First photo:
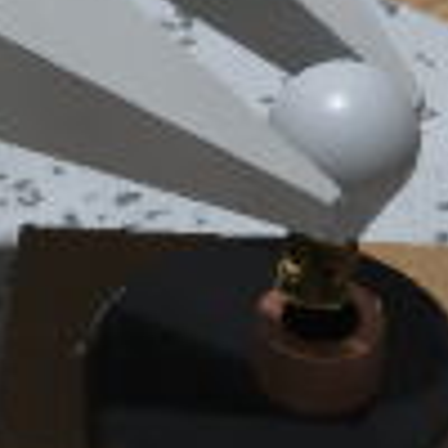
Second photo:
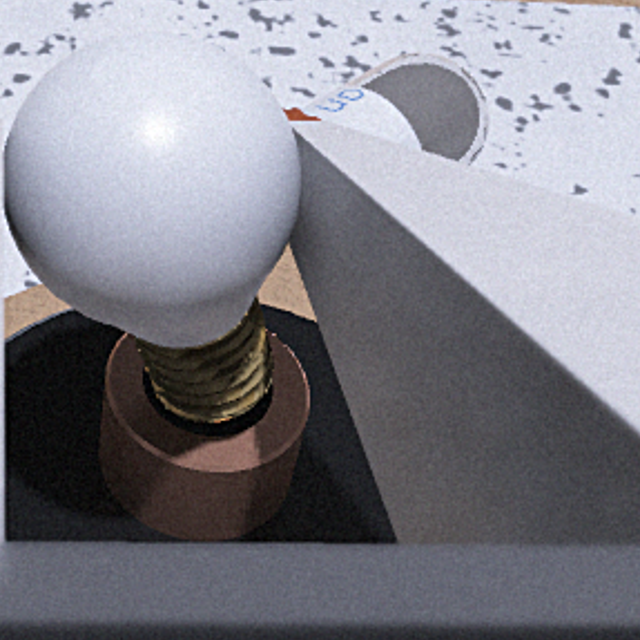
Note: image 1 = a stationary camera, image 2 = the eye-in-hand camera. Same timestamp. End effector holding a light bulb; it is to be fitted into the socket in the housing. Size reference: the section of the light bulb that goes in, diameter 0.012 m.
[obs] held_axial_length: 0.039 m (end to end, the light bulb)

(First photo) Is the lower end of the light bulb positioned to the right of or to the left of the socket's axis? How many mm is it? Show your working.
Leading end at (311, 292), socket at (321, 316)
Gap along the axis ≈ 4.0 mm
Pushed straight in, it lands at (310, 311)
Its miss has a component of 10.9 px to the left
Scale that way ≈ 6.33 px/mm
Offset = 10.9 / 6.33 = 1.7 mm
Answer: left, 1.7 mm

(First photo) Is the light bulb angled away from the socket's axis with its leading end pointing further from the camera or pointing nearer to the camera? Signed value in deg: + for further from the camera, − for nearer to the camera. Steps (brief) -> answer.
If it were straight, the light bulb would be seen about 48° from end-on
It's seen about 65° from end-on
Its top leans 65 - 48 = 17° further from the camera, so its leading end points nearer to the camera
Answer: -17

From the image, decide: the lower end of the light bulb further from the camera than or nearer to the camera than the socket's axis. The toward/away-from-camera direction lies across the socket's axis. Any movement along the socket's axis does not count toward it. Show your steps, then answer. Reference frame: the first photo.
The first photo: leading end at (311, 292), socket at (321, 316)
The second photo: leading end at (213, 372), socket at (207, 382)
Let g be the gap along the axis, d the offset away from the first photo's camera, and s the offset to the right in the first photo
s ≈ -1.7 mm
In the first photo it looks 3.6 mm out along the axis: 0.74 g + 0.67 d = 3.6
In the second photo it looks 1.0 mm out along the axis: 0.63 g - 0.51 d + 0.58 s = 1.0
Solving: g = 4.0 mm, d = 1.0 mm
Answer: further
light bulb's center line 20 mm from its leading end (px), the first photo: (334, 177)
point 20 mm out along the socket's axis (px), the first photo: (327, 219)
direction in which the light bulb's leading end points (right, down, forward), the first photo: [-0.17, 0.90, 0.39]
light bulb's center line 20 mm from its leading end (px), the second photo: (167, 233)
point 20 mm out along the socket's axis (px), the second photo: (232, 239)
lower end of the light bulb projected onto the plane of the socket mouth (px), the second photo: (208, 398)
